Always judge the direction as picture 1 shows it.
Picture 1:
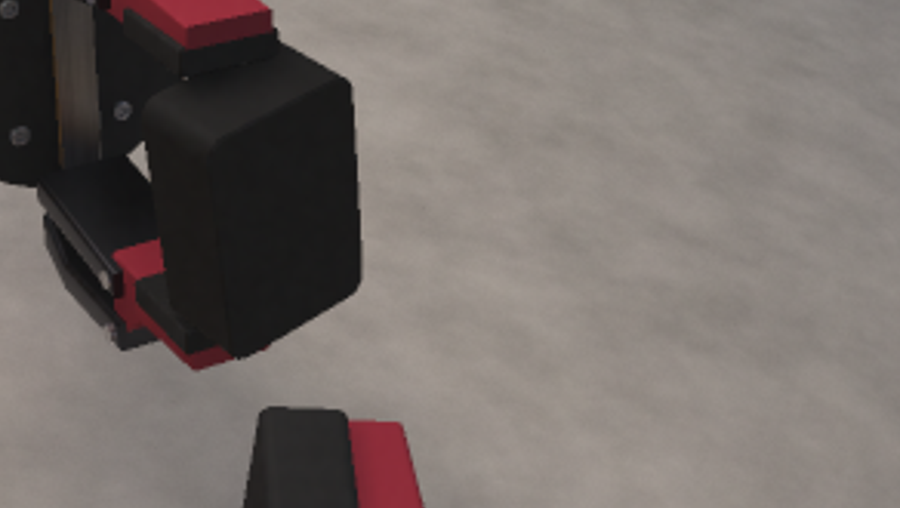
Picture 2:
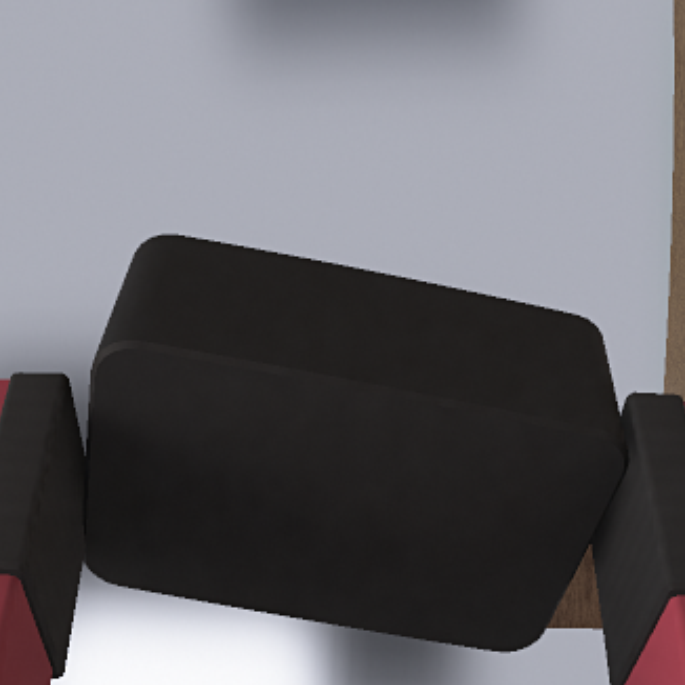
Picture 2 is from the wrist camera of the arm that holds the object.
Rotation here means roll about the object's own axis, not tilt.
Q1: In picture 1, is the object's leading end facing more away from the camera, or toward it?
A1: toward
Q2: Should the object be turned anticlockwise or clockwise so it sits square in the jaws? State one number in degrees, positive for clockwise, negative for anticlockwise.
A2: 9
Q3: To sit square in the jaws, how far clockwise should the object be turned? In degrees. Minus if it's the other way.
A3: 9
